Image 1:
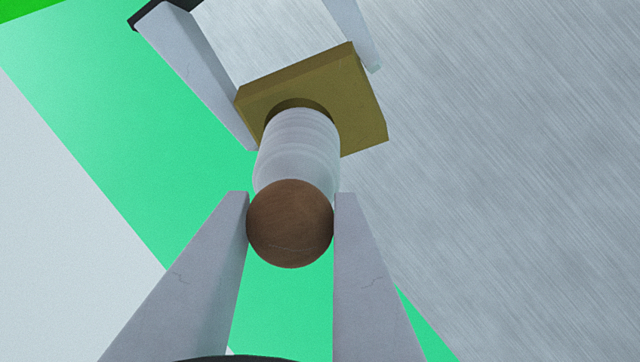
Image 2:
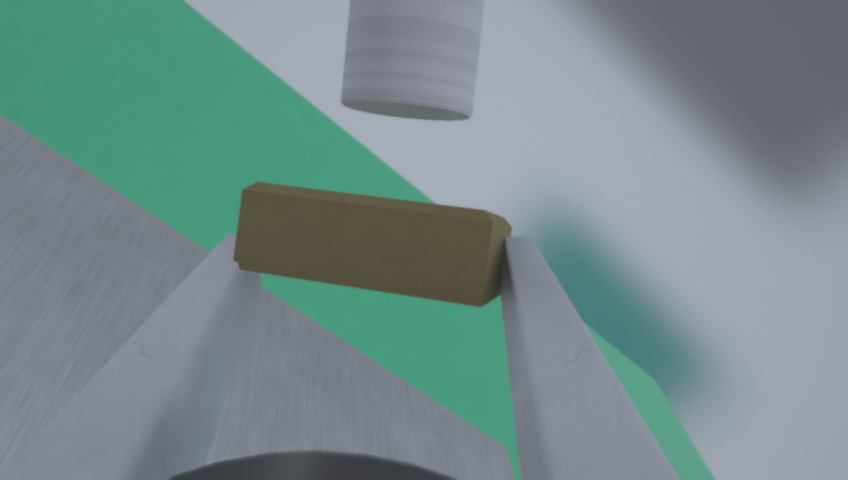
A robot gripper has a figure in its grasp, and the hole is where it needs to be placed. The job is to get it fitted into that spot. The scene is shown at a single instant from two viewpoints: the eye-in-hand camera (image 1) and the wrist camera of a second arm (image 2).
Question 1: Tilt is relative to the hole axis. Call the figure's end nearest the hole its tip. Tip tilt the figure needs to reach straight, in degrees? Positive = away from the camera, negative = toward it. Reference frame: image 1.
-3.1°

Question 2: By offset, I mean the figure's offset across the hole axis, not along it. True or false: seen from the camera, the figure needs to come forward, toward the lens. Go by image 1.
False

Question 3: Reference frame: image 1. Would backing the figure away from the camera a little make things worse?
No

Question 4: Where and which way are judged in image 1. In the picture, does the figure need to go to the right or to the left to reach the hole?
It needs to go to the left.

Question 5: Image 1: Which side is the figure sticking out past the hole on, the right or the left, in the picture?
right
